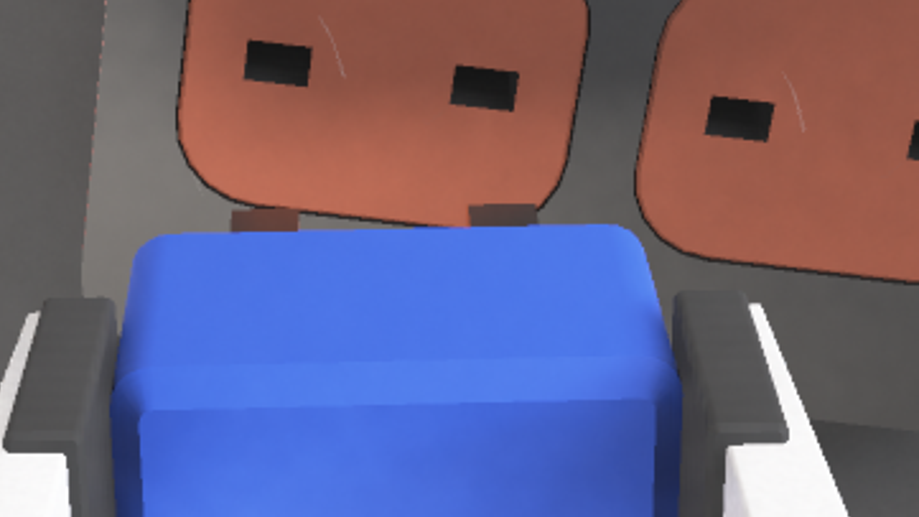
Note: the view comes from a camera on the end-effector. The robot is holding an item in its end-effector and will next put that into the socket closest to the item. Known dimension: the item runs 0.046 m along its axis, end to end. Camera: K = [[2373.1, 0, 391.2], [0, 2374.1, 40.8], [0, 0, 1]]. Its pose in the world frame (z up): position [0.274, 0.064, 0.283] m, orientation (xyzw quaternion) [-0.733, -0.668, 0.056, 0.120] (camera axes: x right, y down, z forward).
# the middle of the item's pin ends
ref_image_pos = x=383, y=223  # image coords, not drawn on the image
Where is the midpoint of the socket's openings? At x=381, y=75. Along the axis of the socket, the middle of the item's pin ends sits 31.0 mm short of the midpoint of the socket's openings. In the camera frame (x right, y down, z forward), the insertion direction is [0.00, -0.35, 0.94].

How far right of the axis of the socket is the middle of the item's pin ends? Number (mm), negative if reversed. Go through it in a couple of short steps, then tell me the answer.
Leading end at x=383, y=223, socket at x=381, y=75
Gap along the axis ≈ 31.0 mm
Pushed straight in, it lands at x=383, y=100
Its miss has a component of 1.9 px right
Scale that way ≈ 9.45 px/mm
Offset = 1.9 / 9.45 = 0.2 mm
Answer: 0.2
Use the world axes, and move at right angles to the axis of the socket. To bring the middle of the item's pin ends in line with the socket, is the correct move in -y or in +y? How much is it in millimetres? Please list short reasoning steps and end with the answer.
Move right ≈ -0.2 mm, along [0.10, 0.99, 0.07]
Move away from the camera ≈ -2.7 mm, along [0.82, -0.04, -0.57]
y: -0.2 × 0.99 + -2.7 × -0.04 = -0.1 mm
Answer: -y, 0.1 mm
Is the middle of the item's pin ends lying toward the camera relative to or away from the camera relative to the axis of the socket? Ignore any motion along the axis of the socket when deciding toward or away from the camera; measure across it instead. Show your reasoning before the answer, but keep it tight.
Leading end at x=383, y=223, socket at x=381, y=75
Gap along the axis ≈ 31.0 mm
Pushed straight in, it lands at x=383, y=100
Its miss has a component of 24.0 px away from the camera
Scale that way ≈ 8.79 px/mm
Offset = 24.0 / 8.79 = 2.7 mm
Answer: away
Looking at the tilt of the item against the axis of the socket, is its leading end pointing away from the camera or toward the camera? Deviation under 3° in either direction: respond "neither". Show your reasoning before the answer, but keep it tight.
If it were straight, the item would be seen about 25° from end-on
It's seen about 26° from end-on
Its tail end leans 26 - 25 = 1° away from the camera, so its leading end points toward the camera
Answer: neither
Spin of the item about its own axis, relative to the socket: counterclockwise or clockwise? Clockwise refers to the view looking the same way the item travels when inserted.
counterclockwise
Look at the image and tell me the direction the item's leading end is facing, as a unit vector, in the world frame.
[-0.58, 0.10, -0.81]
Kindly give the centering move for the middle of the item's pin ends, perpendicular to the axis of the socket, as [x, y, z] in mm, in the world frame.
[-2.3, -0.1, 1.5]
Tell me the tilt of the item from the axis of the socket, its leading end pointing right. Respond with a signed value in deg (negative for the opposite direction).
-1
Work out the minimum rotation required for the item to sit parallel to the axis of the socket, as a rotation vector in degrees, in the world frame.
[1, -1, -1]
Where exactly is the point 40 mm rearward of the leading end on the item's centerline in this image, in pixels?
x=396, y=447
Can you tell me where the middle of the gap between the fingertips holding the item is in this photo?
x=395, y=400
